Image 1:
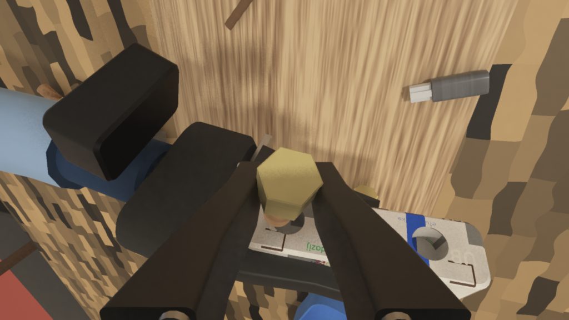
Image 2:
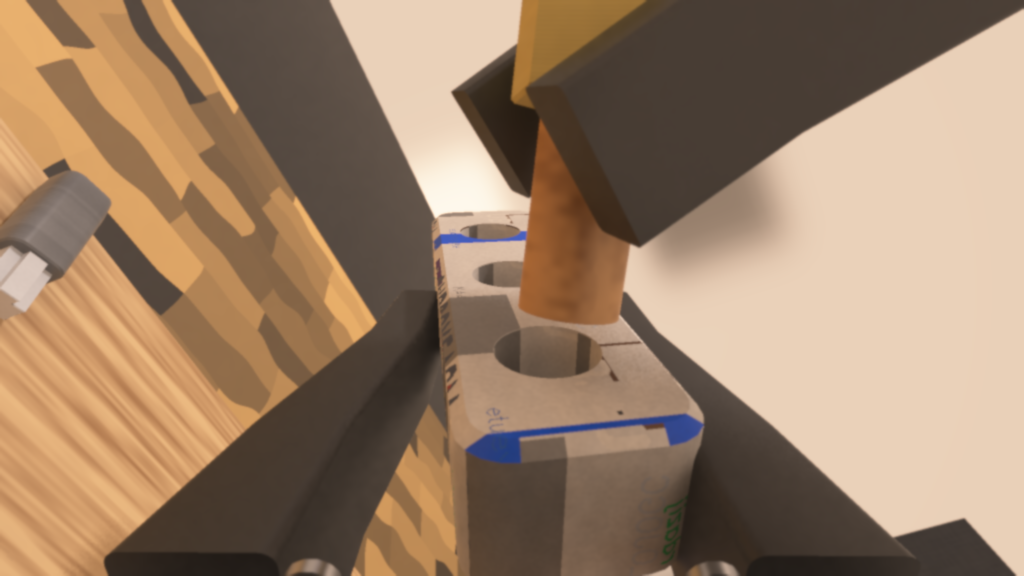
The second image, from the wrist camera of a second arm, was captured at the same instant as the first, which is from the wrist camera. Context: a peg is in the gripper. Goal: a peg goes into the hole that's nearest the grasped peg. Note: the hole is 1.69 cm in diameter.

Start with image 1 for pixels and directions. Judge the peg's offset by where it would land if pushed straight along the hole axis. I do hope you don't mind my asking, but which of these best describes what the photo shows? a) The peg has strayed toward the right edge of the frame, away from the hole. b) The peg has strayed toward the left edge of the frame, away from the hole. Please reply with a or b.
b
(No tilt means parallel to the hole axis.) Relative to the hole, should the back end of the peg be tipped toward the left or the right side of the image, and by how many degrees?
Toward the left side, 7.8 degrees
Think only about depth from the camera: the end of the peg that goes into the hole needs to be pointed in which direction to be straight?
Toward the camera
